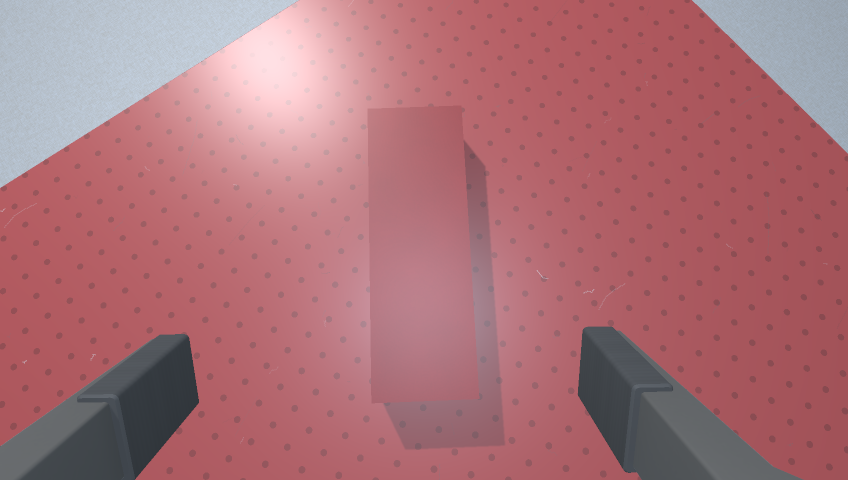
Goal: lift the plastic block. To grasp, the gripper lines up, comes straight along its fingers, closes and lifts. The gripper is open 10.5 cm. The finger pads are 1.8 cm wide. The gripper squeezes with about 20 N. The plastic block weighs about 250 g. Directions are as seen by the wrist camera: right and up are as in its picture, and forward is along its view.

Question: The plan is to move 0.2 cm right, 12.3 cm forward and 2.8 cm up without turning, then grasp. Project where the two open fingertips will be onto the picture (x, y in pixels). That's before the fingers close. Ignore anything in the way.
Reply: (315, 253) and (503, 250)

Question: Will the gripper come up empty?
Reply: No.
